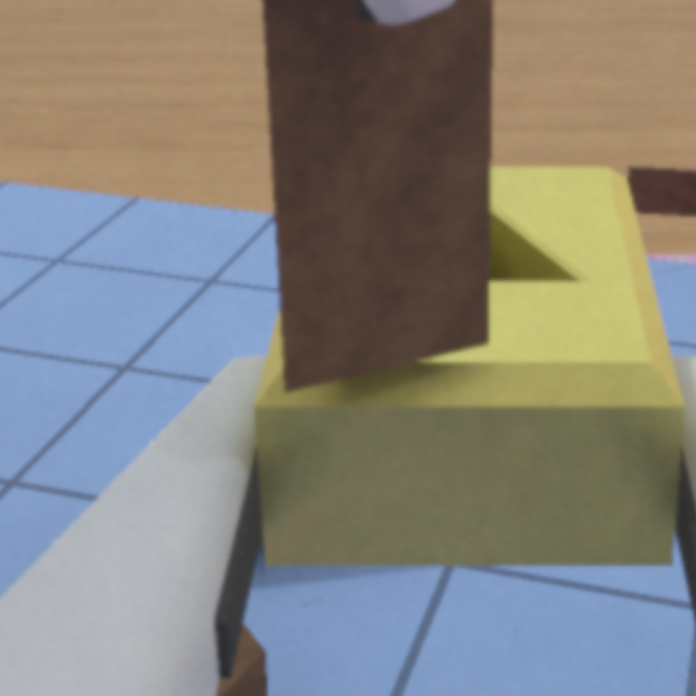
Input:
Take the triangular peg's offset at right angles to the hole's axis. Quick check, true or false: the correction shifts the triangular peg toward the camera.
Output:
False

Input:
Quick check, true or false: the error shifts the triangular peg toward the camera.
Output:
True

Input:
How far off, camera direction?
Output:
18 mm too close to the camera.

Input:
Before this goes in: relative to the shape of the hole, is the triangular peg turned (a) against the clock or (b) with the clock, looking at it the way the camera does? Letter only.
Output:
a

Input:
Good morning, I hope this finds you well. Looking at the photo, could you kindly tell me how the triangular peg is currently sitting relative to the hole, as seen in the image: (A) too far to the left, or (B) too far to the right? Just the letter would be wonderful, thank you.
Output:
A

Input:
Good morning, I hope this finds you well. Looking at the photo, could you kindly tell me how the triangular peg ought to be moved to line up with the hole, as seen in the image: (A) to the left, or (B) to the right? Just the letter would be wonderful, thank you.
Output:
B

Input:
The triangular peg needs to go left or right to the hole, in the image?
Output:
Right
